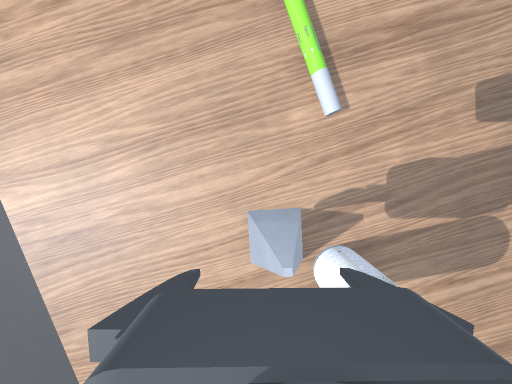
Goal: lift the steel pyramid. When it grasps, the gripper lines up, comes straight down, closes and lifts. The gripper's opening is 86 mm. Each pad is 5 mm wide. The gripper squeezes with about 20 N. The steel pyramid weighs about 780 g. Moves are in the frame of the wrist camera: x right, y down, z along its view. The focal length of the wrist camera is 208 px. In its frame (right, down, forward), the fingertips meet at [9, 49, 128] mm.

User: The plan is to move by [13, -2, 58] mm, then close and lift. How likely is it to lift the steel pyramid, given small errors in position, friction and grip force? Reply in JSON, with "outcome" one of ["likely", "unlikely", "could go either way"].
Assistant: {"outcome": "could go either way"}

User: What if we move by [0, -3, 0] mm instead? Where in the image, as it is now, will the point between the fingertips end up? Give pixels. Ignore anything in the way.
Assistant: [270, 266]

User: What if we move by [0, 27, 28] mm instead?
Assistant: [267, 293]

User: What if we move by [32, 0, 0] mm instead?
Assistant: [322, 271]

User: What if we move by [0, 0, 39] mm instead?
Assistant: [267, 253]

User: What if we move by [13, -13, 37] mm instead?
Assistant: [284, 237]

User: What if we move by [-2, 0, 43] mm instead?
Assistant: [263, 251]

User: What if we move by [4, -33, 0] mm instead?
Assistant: [276, 218]

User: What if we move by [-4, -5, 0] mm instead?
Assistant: [264, 263]
